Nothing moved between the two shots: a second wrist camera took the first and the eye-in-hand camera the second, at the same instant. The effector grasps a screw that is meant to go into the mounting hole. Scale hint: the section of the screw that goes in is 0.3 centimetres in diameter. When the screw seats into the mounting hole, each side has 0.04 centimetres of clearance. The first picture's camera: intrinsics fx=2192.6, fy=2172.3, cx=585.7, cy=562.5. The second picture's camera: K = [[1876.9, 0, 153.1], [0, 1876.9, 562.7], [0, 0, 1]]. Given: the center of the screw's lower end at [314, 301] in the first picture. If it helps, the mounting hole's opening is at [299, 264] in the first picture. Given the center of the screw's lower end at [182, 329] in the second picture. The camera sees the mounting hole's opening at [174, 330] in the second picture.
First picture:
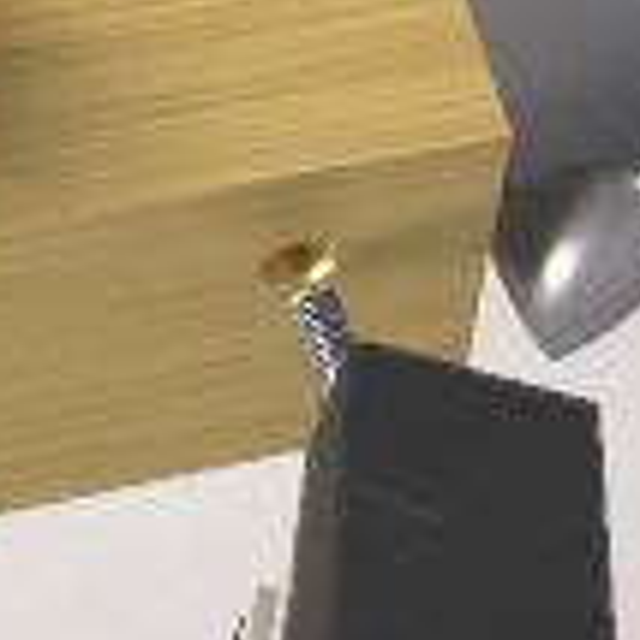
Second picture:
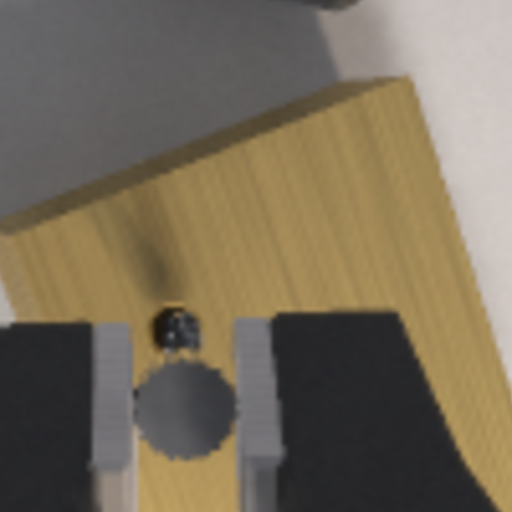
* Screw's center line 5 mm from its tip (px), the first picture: [334, 363]
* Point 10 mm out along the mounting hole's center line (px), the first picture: [342, 412]
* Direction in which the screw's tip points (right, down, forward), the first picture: [-0.29, -0.77, 0.57]
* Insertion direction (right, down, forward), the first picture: [-0.29, -0.90, 0.34]
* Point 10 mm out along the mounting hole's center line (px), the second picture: [205, 342]
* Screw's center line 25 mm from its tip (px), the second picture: [185, 409]
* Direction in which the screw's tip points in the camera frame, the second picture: [0.01, -0.33, 0.94]
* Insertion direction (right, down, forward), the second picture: [-0.23, -0.21, 0.95]
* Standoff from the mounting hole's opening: 2.6 mm
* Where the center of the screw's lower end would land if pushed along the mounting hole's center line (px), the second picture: [174, 326]
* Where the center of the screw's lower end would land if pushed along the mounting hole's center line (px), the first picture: [303, 264]
